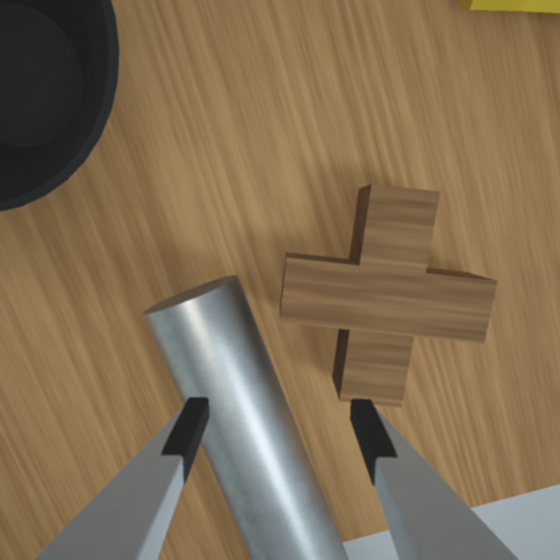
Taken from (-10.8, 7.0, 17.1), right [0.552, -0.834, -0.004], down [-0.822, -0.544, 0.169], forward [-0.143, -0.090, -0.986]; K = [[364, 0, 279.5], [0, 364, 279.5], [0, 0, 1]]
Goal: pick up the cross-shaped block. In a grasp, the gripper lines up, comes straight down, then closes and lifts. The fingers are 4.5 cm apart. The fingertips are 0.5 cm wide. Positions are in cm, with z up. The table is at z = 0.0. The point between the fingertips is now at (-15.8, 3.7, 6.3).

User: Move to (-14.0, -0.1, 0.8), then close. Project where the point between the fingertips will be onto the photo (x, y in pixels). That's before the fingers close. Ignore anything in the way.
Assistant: (369, 359)

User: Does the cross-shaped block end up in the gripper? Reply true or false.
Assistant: true

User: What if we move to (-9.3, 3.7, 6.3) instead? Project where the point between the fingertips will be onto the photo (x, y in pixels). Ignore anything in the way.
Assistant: (402, 237)

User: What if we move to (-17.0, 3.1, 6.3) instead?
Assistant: (276, 446)
